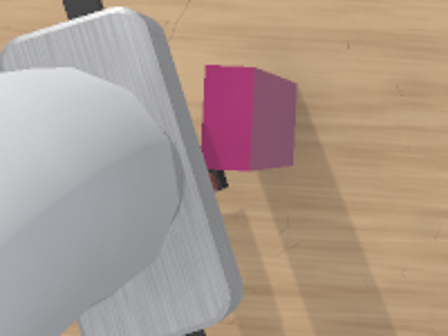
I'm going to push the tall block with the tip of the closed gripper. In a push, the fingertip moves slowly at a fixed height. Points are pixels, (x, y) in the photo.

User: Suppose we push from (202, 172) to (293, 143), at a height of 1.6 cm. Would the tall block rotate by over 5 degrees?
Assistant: Yes.
